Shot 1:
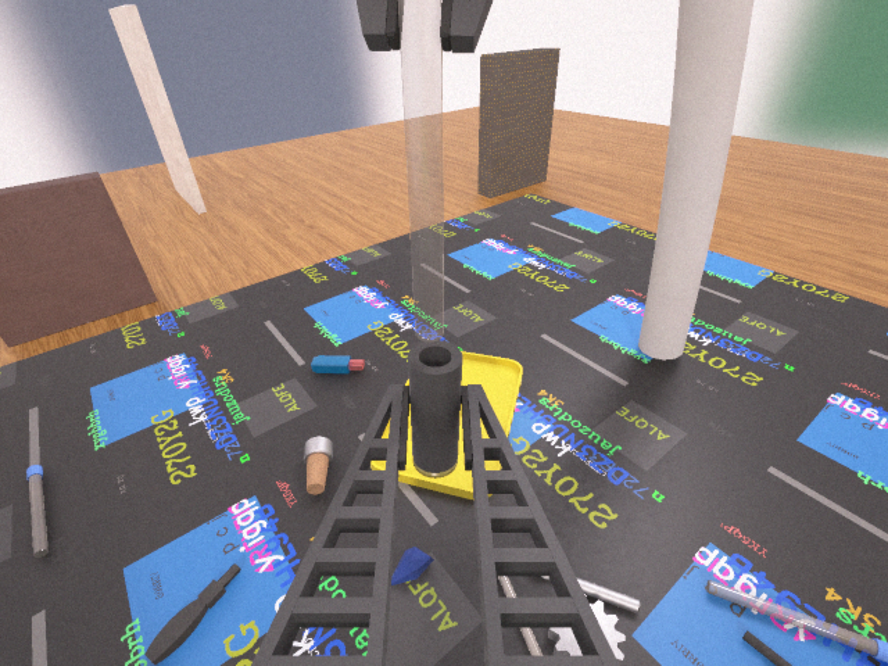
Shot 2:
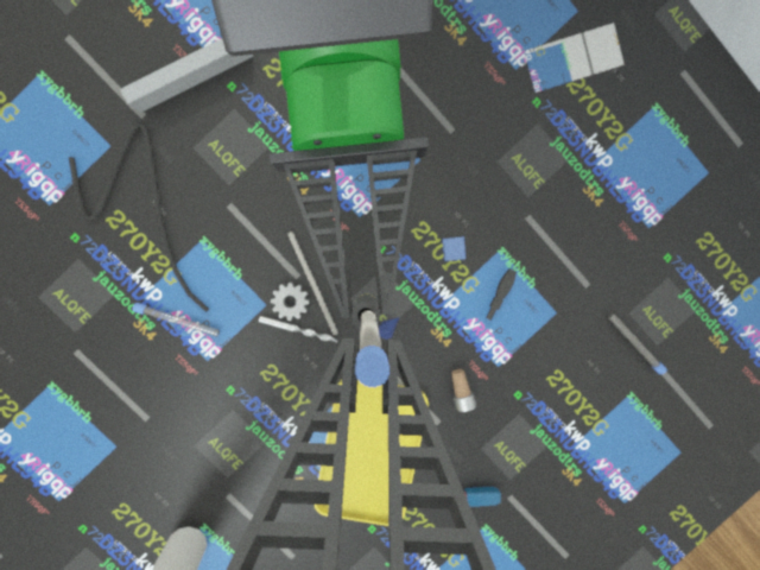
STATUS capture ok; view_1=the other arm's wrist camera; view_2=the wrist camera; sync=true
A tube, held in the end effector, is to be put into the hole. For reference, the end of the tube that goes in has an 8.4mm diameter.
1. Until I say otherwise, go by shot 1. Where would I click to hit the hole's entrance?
(435, 356)

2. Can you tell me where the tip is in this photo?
(429, 334)

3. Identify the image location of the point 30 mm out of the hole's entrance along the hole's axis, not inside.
(435, 267)

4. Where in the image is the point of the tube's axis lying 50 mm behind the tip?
(424, 155)

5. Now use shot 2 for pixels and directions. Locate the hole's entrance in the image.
(365, 316)

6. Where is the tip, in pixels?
(368, 318)

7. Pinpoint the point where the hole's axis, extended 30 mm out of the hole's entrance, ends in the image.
(365, 325)

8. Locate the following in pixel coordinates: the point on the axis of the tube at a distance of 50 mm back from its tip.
(369, 337)

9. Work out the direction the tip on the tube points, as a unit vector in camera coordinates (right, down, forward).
[-0.02, -0.08, 1.00]

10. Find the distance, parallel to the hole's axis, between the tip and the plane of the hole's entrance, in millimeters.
8.0 mm

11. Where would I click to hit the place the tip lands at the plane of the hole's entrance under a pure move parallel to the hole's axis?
(368, 316)

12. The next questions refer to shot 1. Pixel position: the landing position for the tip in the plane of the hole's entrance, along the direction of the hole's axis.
(429, 356)

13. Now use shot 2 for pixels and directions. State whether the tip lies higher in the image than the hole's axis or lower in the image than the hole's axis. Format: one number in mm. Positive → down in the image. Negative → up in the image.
0.0

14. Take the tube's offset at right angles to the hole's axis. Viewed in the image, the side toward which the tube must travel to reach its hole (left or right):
Left

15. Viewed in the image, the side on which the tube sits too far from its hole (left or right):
Right

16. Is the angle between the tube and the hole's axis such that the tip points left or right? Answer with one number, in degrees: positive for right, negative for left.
-1

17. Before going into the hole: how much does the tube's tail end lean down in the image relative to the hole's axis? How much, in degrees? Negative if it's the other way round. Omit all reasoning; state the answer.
0
